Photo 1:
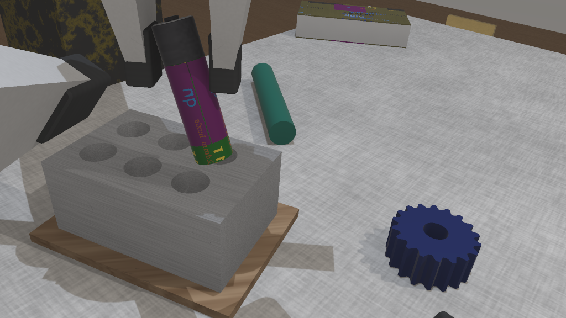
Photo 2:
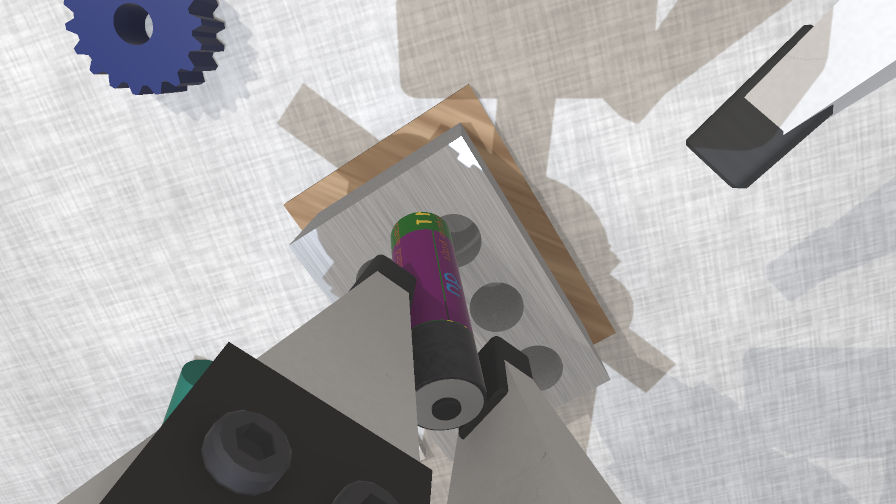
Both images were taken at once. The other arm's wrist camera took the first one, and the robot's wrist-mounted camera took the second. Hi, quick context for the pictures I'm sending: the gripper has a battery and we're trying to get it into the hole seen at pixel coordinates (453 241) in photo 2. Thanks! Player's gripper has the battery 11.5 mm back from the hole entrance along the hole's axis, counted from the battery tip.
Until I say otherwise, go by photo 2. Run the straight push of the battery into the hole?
Not yet. Swing the battery's back end 10° left and 17° closer to the camera, pivoting on its tip. Move the battery 8.3 mm right and 4.0 mm farther from the camera. Then push it straight in.
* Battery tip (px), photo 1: (214, 157)
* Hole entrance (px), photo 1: (190, 181)
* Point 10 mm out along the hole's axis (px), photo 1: (189, 160)
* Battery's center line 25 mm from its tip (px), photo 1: (194, 92)
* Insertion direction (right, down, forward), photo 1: [-0.07, 0.84, 0.54]
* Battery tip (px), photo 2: (420, 236)
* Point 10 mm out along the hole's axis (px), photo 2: (453, 253)
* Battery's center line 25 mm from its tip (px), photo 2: (431, 306)
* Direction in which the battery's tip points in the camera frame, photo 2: [-0.12, -0.59, 0.80]
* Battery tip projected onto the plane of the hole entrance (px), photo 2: (423, 223)
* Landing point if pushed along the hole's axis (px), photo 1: (215, 182)
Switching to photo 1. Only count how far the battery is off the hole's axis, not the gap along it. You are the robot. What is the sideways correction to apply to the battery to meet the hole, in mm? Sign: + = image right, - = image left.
-9.2 mm
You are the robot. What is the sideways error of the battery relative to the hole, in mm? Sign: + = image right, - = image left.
+9.2 mm
